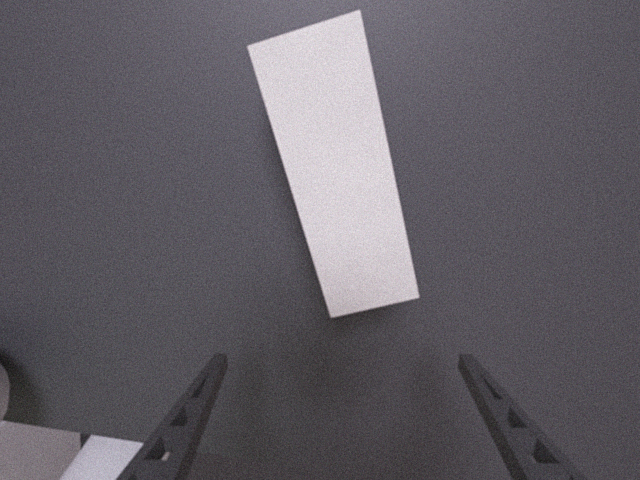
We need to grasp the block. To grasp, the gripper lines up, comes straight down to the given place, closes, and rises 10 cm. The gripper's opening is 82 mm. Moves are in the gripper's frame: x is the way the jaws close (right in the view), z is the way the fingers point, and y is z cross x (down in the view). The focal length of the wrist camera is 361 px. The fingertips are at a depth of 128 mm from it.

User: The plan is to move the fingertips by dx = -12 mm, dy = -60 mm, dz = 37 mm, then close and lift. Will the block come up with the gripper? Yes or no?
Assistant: Yes
